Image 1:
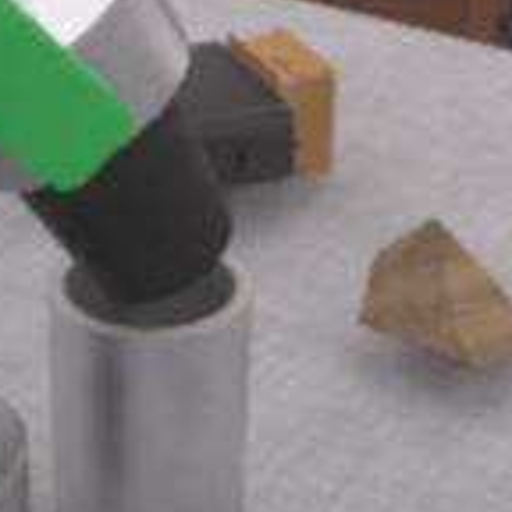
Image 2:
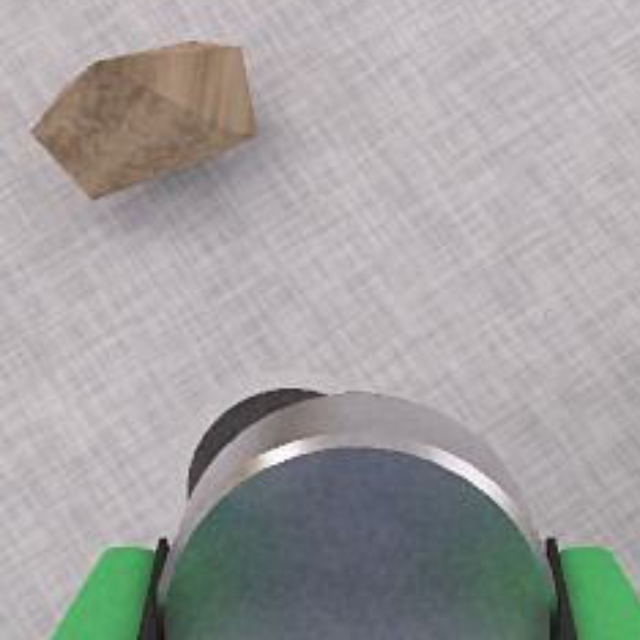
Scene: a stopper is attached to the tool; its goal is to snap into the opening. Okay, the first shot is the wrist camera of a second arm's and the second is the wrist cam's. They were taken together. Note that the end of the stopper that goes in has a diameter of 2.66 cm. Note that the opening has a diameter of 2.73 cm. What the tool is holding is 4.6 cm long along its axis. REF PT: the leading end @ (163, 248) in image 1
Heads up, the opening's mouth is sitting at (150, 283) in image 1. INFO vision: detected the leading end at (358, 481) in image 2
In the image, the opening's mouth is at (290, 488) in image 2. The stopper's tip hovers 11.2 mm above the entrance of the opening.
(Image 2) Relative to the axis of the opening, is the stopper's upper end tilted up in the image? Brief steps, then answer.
Leading end at (358, 481)
30 mm back along its center line: (357, 568)
If it were straight, that would be at (358, 425)
The difference has a component of 137.3 px down in the image
At about 9.61 px/mm, that's 137.3 / 9.61 = 14.3 mm
Its upper end leans asin(14.3 / 30) = 28° that way, so its leading end points up in the image
Answer: no

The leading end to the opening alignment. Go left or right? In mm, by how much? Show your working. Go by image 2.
Leading end at (358, 481), opening at (290, 488)
Gap along the axis ≈ 11.2 mm
Pushed straight in, it lands at (358, 497)
Its miss has a component of 68.1 px right
Scale that way ≈ 7.59 px/mm
Offset = 68.1 / 7.59 = 9.0 mm
Answer: 9.0 mm left

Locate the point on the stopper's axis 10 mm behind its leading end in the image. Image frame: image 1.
(133, 201)

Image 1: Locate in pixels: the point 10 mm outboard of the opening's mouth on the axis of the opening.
(150, 227)

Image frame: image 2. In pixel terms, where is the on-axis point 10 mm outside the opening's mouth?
(286, 473)

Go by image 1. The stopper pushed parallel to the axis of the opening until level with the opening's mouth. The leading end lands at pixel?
(163, 312)

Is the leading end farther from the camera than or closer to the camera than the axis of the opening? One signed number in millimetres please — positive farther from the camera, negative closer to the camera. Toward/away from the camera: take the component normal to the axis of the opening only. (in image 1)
-8.8

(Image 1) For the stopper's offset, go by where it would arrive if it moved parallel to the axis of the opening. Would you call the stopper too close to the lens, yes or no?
Yes
